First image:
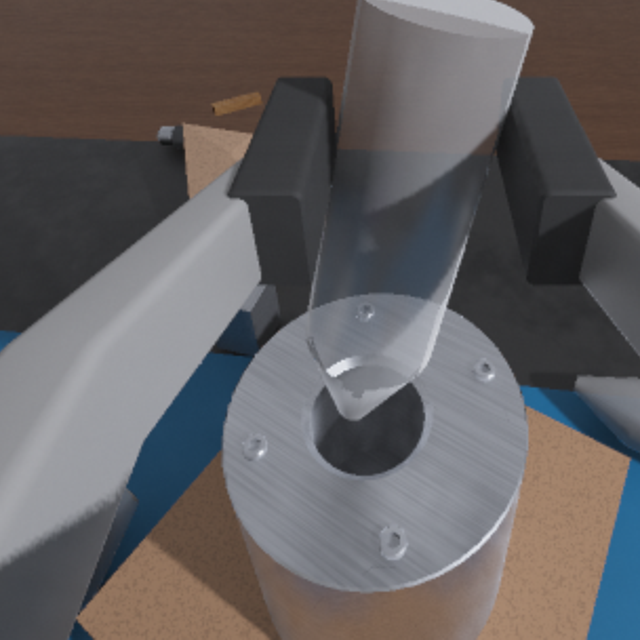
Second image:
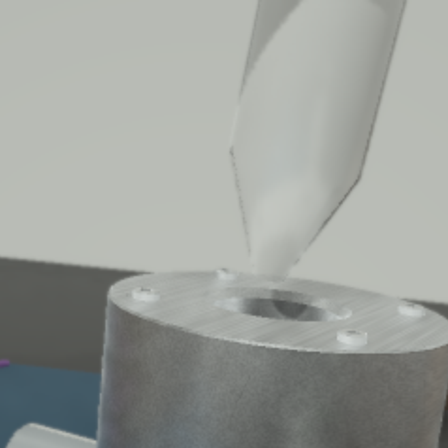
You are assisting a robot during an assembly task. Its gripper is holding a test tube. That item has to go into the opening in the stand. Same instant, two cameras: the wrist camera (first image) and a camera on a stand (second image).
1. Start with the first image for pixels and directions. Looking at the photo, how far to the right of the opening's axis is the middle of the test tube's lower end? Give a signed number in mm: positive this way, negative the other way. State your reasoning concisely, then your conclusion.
Leading end at (352, 406), opening at (367, 411)
Gap along the axis ≈ 5.4 mm
Pushed straight in, it lands at (353, 419)
Its miss has a component of 14.3 px left
Scale that way ≈ 4.0 px/mm
Offset = 14.3 / 4.0 = 3.6 mm
Answer: -3.6

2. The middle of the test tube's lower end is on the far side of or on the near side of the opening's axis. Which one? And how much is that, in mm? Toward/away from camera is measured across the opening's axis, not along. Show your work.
The first image: leading end at (352, 406), opening at (367, 411)
The second image: leading end at (268, 275), opening at (277, 303)
Let g be the gap along the axis, d the offset away from the first image's camera, and s the offset to the right in the first image
s ≈ -3.6 mm
In the first image it looks 1.3 mm out along the axis: 0.52 g + 0.85 d + 0.02 s = 1.3
In the second image it looks 5.8 mm out along the axis: 0.98 g + 0.05 d - 0.18 s = 5.8
Solving: g = 5.3 mm, d = -1.7 mm
Answer: Near side, 1.7 mm

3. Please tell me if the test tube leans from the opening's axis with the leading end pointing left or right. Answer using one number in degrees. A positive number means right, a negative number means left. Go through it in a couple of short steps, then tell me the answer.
Leading end at (352, 406)
50 mm back along its center line: (389, 249)
If it were straight, that would be at (339, 258)
The difference has a component of 50.9 px right
At about 4.99 px/mm, that's 50.9 / 4.99 = 10.2 mm
Its rear end leans asin(10.2 / 50) = 12° that way, so its leading end points left
Answer: -12

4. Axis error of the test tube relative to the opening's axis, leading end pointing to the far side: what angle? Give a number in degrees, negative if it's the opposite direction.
-3
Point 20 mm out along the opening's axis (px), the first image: (364, 361)
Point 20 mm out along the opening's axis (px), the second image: (288, 212)
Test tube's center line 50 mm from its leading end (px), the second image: (322, 45)
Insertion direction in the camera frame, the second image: [-0.10, 0.94, 0.32]
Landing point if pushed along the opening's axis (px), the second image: (265, 299)
